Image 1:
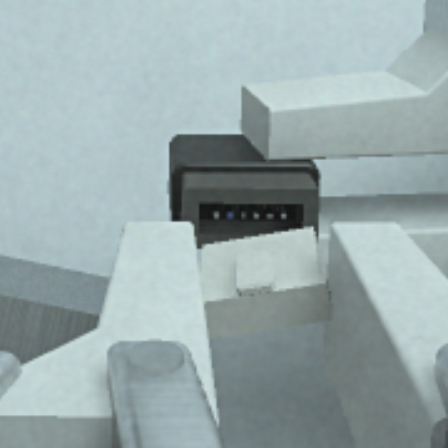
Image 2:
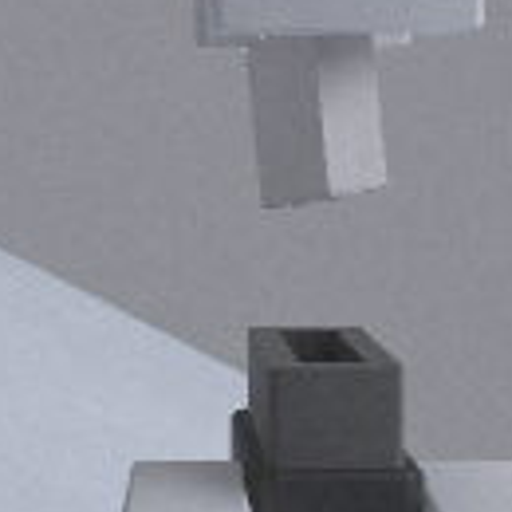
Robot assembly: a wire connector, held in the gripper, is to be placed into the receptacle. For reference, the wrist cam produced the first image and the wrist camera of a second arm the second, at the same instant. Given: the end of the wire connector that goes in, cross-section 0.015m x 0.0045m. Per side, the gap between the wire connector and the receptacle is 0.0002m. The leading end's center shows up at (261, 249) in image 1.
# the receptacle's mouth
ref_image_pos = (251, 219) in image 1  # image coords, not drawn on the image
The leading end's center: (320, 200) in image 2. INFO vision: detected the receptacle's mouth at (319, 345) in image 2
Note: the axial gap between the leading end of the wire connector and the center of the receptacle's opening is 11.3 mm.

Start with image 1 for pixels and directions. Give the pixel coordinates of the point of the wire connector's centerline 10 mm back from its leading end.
(261, 288)

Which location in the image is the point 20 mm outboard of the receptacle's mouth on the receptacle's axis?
(269, 277)

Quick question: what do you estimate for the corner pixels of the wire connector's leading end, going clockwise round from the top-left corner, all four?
(203, 244), (313, 225), (319, 255), (210, 273)

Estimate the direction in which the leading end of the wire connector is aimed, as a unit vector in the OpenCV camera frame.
[0.10, -0.28, 0.95]

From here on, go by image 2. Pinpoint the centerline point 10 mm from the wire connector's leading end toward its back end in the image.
(307, 71)

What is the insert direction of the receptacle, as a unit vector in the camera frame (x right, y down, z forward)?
[0.00, 1.00, 0.06]

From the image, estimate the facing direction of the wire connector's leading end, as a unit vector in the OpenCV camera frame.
[0.10, 0.99, -0.06]

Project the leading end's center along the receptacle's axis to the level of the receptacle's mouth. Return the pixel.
(319, 346)

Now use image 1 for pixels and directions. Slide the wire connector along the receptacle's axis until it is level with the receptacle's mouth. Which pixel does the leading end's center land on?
(251, 219)

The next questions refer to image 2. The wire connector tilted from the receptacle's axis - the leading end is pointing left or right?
Right

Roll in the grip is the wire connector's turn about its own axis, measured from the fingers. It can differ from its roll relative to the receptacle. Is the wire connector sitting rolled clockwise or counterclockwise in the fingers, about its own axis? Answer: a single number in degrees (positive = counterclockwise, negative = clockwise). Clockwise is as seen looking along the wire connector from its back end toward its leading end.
14.5

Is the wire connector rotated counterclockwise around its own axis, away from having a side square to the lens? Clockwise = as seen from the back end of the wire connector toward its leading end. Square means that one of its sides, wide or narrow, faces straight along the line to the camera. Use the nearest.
Yes

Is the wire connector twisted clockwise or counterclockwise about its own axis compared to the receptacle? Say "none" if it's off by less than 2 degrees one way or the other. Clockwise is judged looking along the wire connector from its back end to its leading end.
Counterclockwise

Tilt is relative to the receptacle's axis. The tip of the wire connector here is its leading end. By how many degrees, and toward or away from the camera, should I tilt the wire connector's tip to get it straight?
6.1 degrees, away from the camera.

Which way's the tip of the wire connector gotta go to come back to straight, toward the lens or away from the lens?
Away
